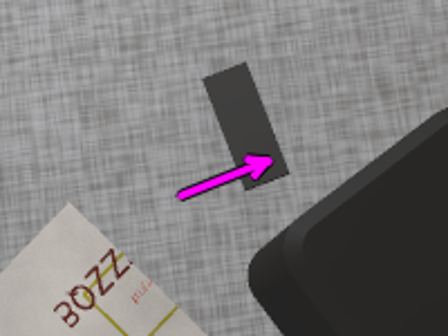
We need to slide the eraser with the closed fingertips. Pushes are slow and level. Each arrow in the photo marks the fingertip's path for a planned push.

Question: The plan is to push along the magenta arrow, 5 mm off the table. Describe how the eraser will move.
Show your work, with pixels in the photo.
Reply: The push goes from (181, 195) to (267, 161).
In the photo, it goes mostly right.
The center of mass is at (246, 126).
The push's line passes below the center of mass.
Pushing right, below the center of mass, turns it counterclockwise.
Answer: It slides, and turns counterclockwise by about 35° (seen from above).
